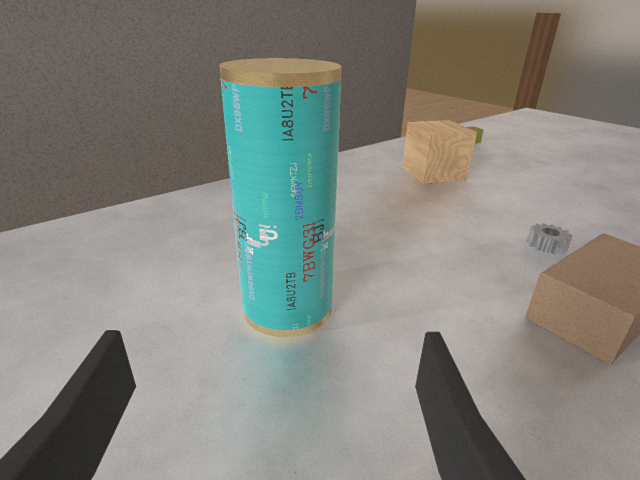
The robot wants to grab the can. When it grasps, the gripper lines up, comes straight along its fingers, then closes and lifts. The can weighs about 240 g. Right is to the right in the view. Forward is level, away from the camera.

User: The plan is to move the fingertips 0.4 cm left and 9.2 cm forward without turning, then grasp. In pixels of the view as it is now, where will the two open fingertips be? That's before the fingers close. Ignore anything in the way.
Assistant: (198, 218) and (372, 219)

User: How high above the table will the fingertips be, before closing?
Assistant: 6.7 cm

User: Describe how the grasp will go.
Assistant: It slips out as the fingers close.

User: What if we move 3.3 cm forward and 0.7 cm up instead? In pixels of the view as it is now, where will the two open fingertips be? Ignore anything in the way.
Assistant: (163, 273) and (402, 275)
